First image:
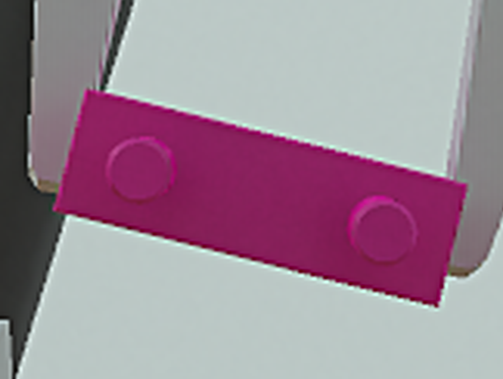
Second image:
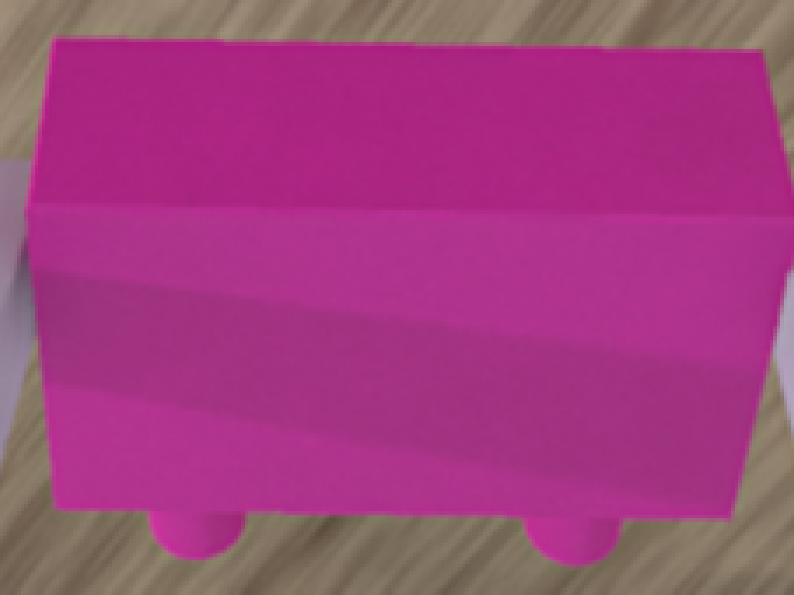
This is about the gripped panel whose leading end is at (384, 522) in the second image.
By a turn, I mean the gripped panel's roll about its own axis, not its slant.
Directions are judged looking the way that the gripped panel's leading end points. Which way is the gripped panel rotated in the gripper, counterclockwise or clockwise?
counterclockwise

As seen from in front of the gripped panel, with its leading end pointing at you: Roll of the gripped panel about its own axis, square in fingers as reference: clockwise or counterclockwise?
clockwise

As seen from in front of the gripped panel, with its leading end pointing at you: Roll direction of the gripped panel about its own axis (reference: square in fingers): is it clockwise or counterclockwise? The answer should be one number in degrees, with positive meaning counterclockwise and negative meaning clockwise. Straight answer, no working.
-2

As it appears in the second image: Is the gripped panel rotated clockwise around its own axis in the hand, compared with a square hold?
no
